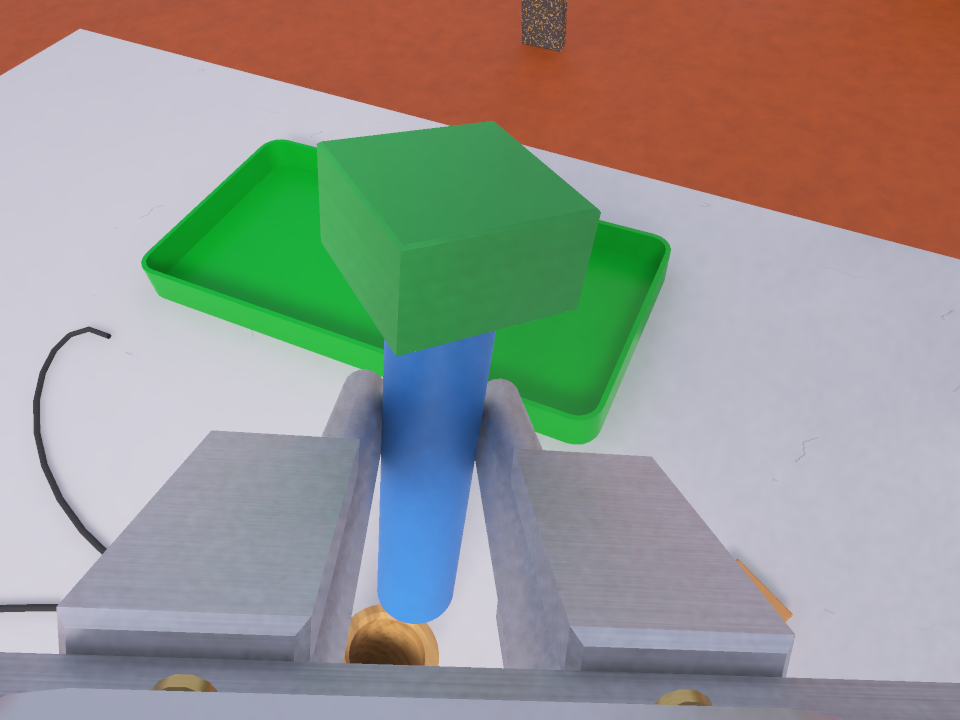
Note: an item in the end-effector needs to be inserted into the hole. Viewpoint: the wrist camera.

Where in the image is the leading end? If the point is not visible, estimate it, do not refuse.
[415, 588]
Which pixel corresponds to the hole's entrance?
[388, 652]
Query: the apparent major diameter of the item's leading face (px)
76
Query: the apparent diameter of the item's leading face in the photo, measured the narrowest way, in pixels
69
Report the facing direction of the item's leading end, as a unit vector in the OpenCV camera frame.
[-0.11, 0.74, 0.66]
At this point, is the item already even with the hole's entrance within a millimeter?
No
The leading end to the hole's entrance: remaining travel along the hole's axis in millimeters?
19.8 mm
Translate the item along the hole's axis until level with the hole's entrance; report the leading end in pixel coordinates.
[398, 628]
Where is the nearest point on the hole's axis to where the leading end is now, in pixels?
[405, 612]
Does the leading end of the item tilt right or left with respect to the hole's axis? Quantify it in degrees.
9° right
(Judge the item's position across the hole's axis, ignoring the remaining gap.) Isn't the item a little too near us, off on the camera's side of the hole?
No
